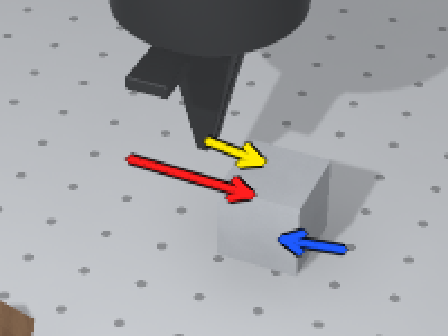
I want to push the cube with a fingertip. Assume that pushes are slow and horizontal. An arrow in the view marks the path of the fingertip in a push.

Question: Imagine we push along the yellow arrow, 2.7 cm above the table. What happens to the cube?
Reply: It slides, and turns clockwise by about 10° (seen from above).
